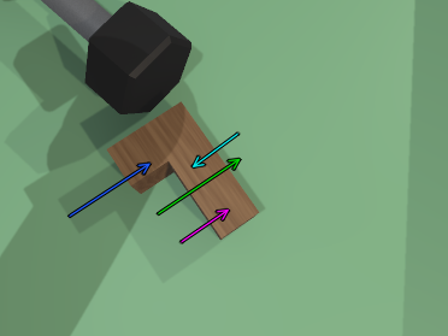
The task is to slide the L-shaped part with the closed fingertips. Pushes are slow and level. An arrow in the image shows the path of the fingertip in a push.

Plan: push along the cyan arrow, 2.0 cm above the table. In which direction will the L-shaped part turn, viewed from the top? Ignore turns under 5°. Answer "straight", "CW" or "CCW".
straight

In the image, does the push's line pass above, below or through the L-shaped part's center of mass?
Through it

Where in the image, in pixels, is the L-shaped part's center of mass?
(187, 170)

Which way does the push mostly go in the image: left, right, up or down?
left

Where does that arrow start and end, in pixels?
From (237, 133) to (193, 166)
